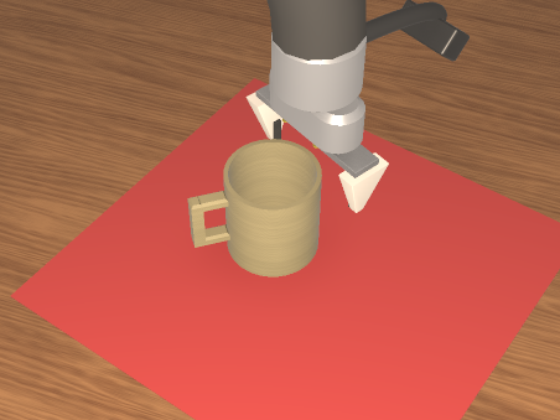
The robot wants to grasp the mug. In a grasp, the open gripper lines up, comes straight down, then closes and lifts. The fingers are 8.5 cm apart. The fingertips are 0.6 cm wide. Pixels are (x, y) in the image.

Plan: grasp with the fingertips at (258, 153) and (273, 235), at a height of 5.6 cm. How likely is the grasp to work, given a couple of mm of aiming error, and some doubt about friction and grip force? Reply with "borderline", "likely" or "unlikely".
likely
